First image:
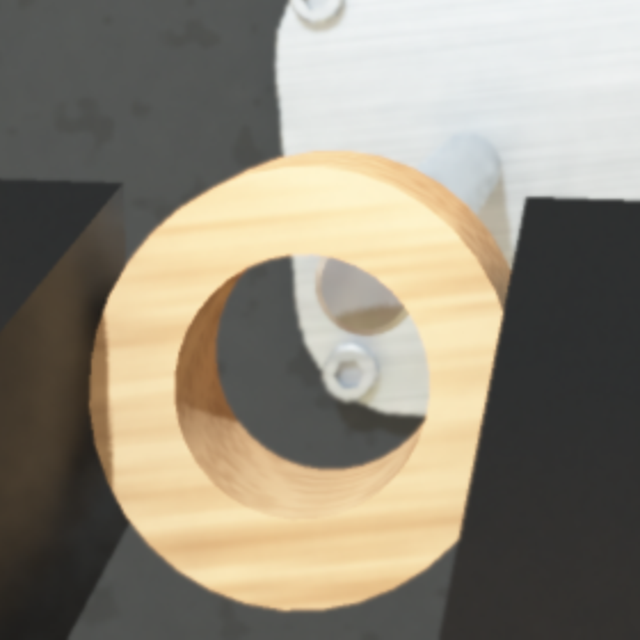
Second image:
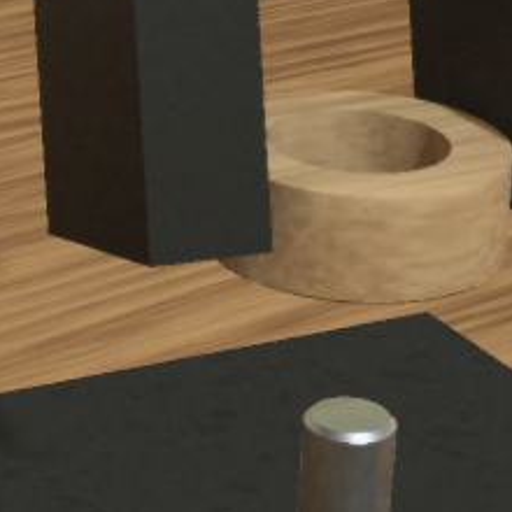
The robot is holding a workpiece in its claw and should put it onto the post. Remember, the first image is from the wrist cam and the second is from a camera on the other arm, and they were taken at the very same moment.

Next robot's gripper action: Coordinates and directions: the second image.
It's lined up and straight, so slide it straight on.
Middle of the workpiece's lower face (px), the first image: [332, 348]
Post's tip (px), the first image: [366, 283]
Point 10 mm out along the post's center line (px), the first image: [337, 315]
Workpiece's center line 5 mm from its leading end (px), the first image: [314, 369]
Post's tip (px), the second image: [350, 415]
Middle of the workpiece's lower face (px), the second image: [350, 243]
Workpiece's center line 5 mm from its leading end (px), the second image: [355, 182]
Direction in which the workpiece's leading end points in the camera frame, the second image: [-0.04, 0.95, 0.30]
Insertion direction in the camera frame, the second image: [-0.04, 0.95, 0.30]
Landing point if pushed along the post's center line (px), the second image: [338, 410]
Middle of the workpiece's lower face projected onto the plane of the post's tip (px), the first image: [373, 298]
